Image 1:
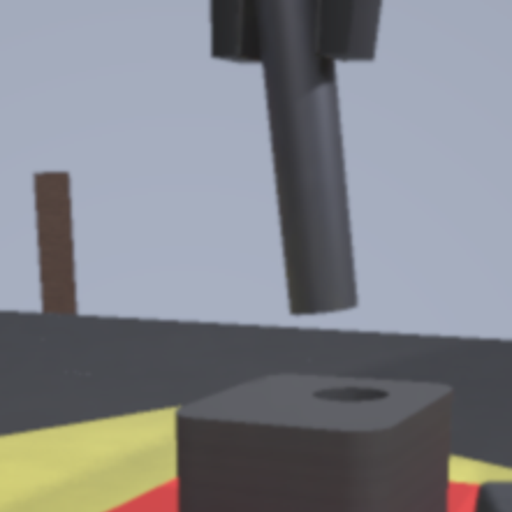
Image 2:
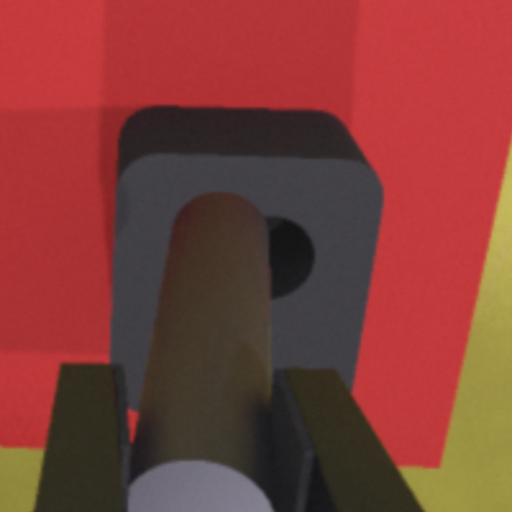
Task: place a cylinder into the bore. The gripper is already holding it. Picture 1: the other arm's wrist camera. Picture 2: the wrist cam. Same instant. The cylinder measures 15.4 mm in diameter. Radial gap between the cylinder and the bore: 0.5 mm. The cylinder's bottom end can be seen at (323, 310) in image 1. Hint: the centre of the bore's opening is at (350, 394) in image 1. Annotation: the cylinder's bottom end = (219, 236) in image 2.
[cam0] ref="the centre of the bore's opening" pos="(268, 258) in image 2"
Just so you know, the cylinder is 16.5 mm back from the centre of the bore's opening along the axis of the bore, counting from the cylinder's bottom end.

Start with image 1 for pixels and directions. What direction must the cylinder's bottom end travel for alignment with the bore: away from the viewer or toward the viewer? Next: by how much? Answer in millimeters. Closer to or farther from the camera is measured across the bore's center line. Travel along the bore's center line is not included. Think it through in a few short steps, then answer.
Image 1: tip at (323, 310), bore at (350, 394)
Image 2: tip at (219, 236), bore at (268, 258)
Let g be the gap along the axis, d the offset away from image 1's camera, and s the offset to the right in image 1
s ≈ -6.1 mm
In image 1 it looks 18.8 mm out along the axis: 0.98 g + 0.19 d = 18.8
In image 2 it looks -5.6 mm out along the axis: 0.42 g - 0.91 d - 0.02 s = -5.6
Solving: g = 16.5 mm, d = 13.9 mm
So: Toward, 13.9 mm

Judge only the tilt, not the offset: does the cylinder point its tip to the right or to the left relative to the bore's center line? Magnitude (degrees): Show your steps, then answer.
Tip at (323, 310)
50 mm back along its center line: (299, 73)
If it were straight, that would be at (325, 71)
The difference has a component of 25.8 px to the left
At about 4.76 px/mm, that's 25.8 / 4.76 = 5.4 mm
Its tail end leans asin(5.4 / 50) = 6° that way, so its tip points to the right
So: Right, 6 degrees

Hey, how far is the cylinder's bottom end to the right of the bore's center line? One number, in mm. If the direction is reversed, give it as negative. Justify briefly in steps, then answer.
Tip at (323, 310), bore at (350, 394)
Gap along the axis ≈ 16.5 mm
Pushed straight in, it lands at (323, 382)
Its miss has a component of 27.6 px to the left
Scale that way ≈ 4.56 px/mm
Offset = 27.6 / 4.56 = 6.1 mm
So: -6.1

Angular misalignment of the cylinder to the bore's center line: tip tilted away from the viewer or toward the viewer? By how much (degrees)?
Toward, 1 degree
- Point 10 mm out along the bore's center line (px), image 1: (351, 347)
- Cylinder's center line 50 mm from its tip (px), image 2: (205, 411)
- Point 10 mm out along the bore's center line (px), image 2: (275, 282)
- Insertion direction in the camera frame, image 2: [0.07, -0.45, 0.89]
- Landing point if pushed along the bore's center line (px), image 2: (212, 199)

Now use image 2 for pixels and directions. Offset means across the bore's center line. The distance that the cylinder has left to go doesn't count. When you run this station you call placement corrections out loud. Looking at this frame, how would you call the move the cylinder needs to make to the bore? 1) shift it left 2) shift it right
2

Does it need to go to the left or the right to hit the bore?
right
